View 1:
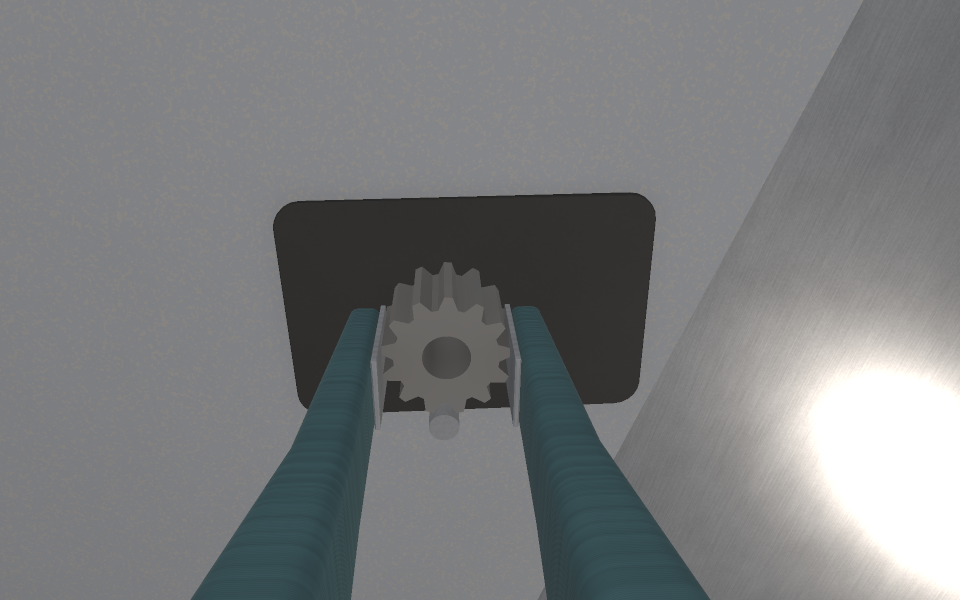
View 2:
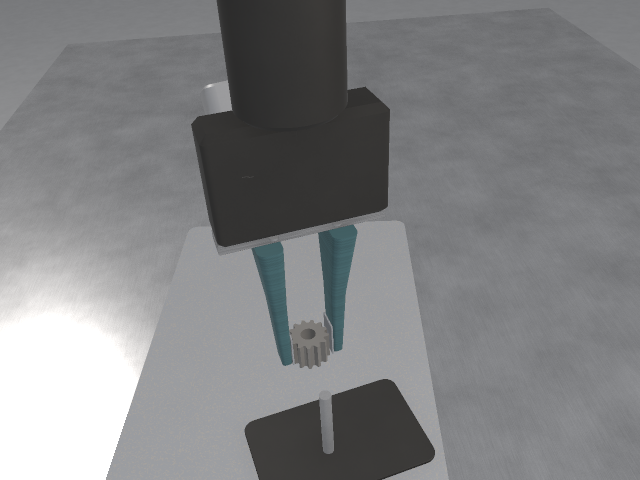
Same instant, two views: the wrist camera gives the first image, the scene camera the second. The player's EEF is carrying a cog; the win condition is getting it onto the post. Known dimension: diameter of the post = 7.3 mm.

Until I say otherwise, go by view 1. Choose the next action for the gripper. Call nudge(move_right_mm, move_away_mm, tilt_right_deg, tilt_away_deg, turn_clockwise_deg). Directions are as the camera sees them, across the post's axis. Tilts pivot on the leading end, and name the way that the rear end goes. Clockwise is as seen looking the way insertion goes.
nudge(-0.6, 31.3, 0, 0, 0)
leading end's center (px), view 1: (446, 317)
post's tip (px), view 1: (444, 427)
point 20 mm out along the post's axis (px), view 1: (444, 483)
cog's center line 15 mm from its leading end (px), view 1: (446, 352)
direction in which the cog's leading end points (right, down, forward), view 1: [-0.05, -0.42, 0.90]
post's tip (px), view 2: (325, 395)
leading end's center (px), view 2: (309, 353)
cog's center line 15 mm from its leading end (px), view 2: (308, 336)
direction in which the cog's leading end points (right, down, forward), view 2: [0.05, 0.81, 0.59]
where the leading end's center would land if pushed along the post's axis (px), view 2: (310, 358)
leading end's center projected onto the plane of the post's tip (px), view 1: (445, 309)
